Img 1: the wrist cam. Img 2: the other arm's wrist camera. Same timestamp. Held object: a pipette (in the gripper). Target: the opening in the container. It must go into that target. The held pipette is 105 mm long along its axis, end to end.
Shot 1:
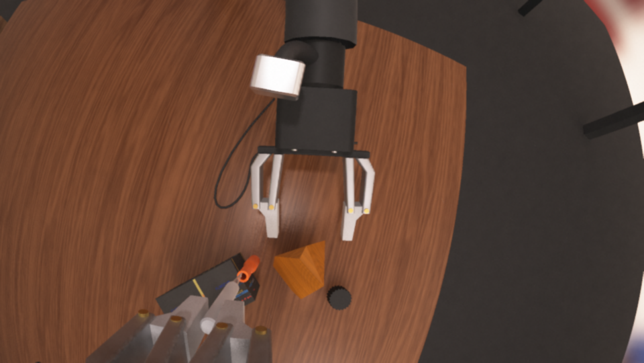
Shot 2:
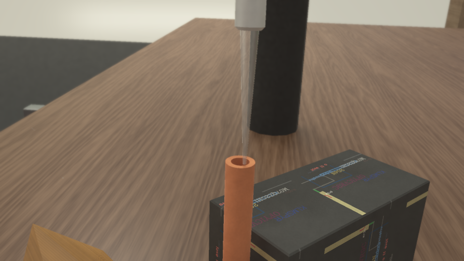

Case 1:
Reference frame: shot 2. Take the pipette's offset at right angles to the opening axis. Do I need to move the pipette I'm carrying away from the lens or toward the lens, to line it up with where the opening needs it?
I need to move it away from the lens.

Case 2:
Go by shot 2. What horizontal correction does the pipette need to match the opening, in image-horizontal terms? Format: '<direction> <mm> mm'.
left 1 mm

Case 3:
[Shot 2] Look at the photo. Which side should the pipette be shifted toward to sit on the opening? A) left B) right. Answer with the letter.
A

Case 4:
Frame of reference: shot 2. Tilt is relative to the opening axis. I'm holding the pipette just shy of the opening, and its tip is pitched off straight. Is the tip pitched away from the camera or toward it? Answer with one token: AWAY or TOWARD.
TOWARD

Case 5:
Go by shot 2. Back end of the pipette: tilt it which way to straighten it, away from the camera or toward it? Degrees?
Toward the camera, 4°

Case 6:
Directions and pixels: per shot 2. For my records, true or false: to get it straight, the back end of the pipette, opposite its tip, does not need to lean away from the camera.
True
